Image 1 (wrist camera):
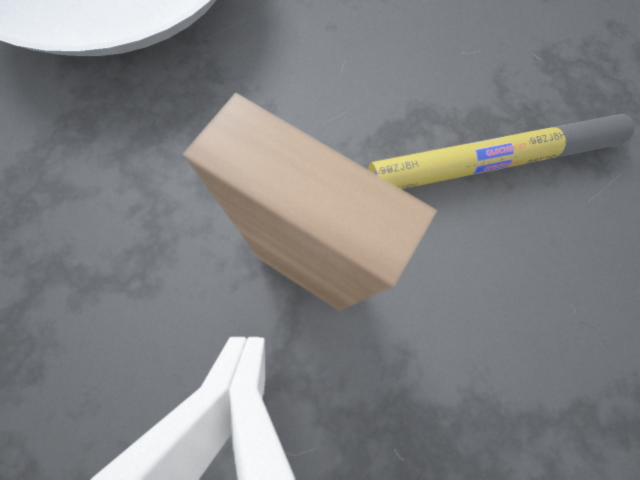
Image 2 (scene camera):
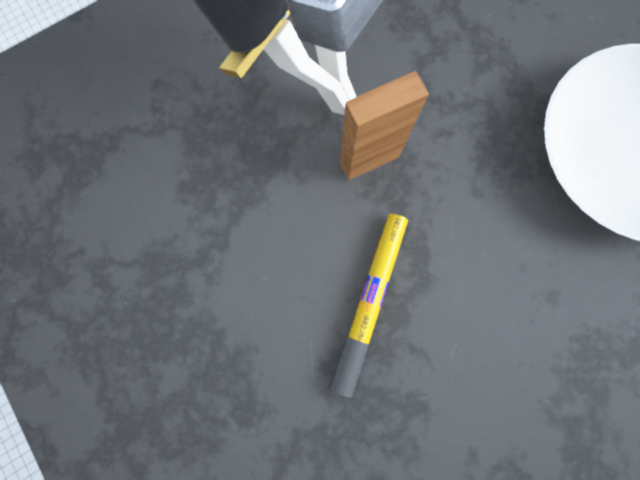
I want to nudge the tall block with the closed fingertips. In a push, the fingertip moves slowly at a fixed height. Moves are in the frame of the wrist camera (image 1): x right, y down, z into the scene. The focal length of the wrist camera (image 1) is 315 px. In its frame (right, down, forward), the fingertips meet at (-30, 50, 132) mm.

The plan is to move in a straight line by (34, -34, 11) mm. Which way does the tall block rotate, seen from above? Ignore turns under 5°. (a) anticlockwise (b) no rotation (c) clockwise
a
